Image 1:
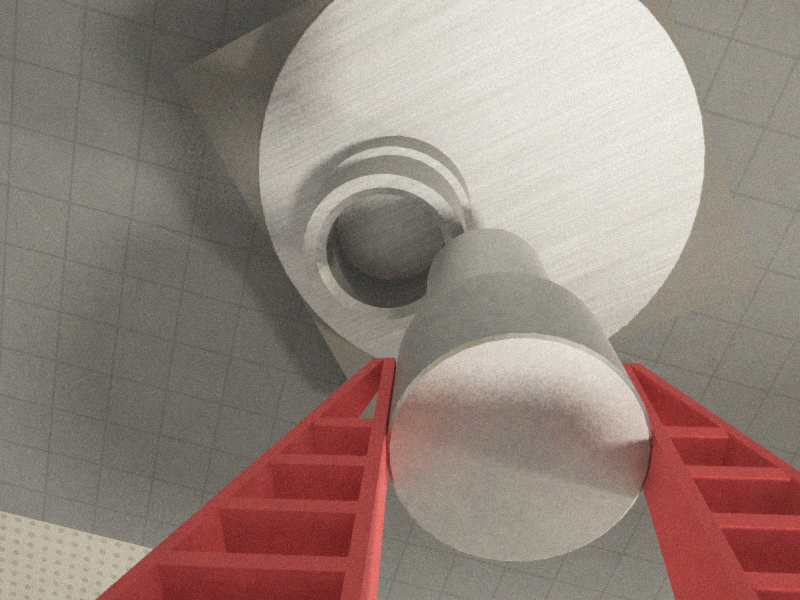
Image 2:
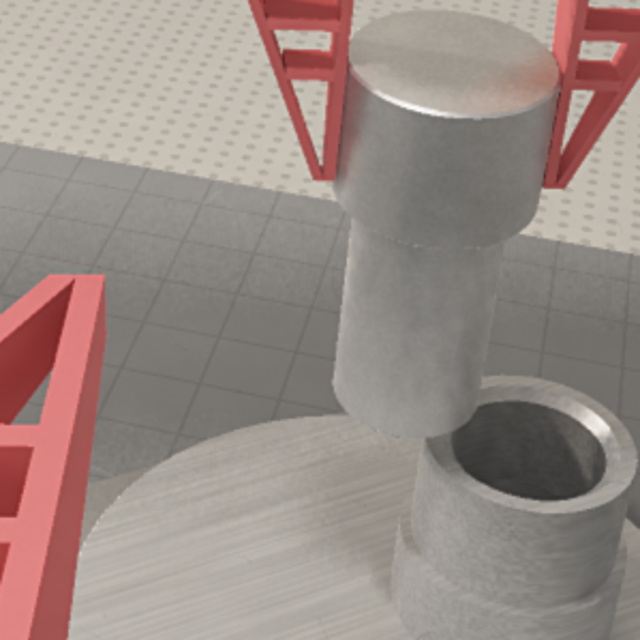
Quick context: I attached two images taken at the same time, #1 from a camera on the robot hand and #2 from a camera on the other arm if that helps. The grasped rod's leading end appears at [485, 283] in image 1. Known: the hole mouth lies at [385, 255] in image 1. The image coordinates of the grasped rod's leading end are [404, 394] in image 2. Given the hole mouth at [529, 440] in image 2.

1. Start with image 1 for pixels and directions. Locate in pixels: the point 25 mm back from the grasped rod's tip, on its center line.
[494, 327]
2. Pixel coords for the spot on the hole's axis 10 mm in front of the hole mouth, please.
[381, 271]
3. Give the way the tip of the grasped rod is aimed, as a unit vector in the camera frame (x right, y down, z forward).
[0.05, -0.35, 0.94]
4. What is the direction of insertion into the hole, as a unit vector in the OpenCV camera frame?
[0.06, -0.38, 0.92]
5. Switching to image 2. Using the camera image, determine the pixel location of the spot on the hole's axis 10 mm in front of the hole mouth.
[538, 395]
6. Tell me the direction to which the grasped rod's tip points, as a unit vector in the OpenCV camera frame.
[-0.04, 0.85, 0.53]
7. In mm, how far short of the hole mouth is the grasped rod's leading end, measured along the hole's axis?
6 mm
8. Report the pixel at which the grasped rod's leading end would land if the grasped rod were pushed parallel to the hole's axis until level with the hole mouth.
[400, 422]
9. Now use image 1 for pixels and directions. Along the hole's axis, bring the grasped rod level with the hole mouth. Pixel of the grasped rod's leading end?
[484, 273]
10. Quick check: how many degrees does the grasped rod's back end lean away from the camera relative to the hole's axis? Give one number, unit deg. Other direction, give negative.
-2
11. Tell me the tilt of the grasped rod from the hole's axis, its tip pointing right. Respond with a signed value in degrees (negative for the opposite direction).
0
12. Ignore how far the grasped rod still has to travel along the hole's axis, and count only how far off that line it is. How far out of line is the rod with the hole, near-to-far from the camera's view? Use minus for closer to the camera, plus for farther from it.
+3 mm
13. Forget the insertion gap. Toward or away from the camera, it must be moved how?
Toward the camera
